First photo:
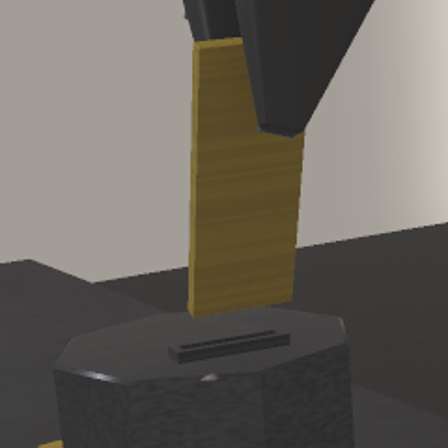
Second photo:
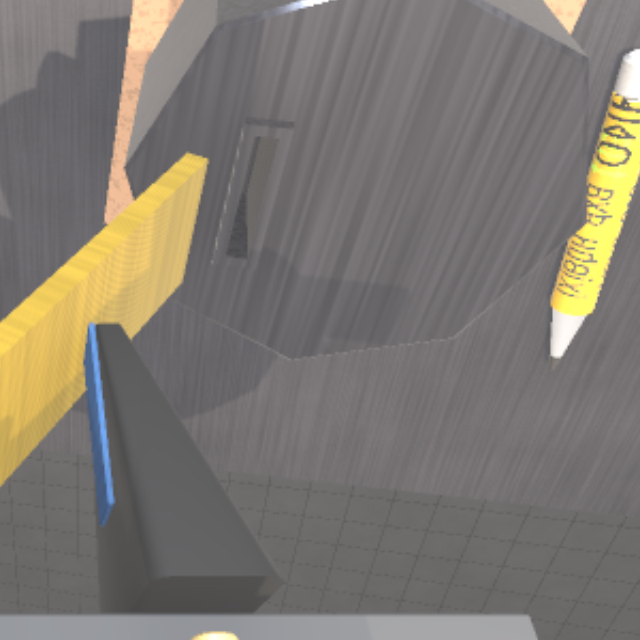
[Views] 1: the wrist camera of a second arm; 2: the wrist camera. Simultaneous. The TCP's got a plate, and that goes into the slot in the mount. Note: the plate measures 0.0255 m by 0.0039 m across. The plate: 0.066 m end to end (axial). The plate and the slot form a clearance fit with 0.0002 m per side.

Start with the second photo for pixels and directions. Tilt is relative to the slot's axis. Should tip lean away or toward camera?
toward

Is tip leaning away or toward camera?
away

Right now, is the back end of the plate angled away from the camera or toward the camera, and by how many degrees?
Toward the camera, 4 degrees

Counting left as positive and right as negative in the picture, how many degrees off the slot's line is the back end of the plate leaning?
21°

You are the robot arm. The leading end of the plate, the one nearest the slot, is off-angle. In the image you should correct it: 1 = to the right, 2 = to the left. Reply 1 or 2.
2

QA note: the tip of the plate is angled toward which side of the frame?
Right

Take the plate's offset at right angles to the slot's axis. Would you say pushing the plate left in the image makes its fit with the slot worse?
Yes

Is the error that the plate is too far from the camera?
No
